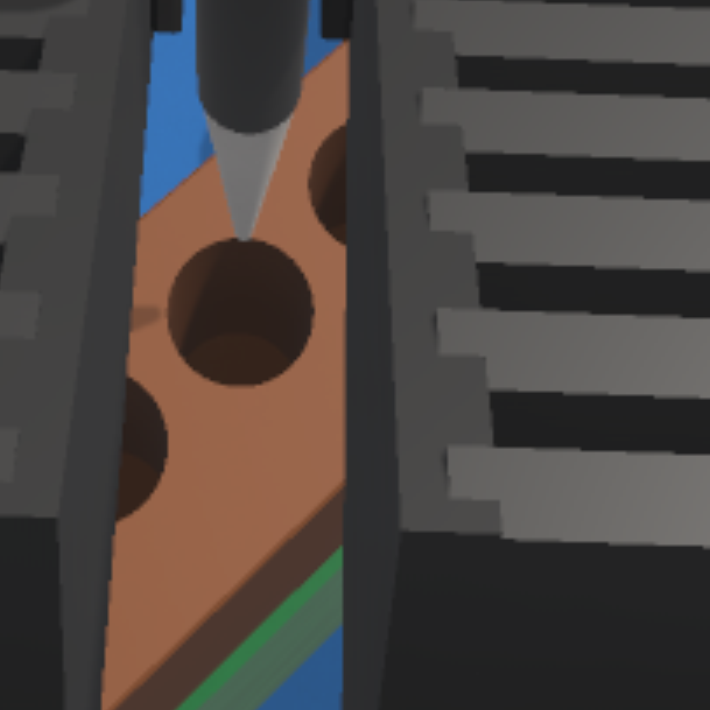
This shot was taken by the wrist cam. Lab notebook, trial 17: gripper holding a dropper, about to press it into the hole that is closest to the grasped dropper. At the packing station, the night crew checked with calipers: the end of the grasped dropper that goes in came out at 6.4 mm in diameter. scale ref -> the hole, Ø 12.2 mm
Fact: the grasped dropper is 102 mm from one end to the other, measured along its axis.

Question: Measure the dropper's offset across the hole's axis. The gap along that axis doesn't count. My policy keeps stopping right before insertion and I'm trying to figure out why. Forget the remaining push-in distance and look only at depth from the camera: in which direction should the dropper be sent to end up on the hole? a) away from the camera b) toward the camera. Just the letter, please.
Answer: b

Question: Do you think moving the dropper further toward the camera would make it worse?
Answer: No

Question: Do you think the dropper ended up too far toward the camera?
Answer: No
